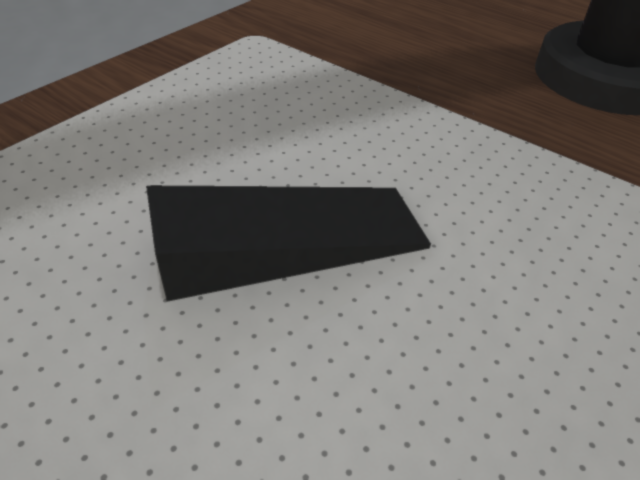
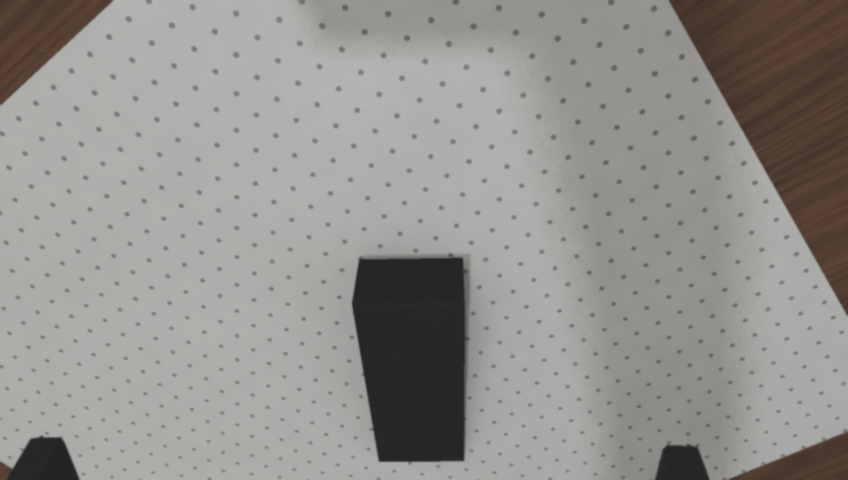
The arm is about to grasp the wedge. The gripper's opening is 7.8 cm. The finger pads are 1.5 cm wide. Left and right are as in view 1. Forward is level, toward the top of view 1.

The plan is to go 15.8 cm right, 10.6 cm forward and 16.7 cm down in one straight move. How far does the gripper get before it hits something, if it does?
About 23.0 cm
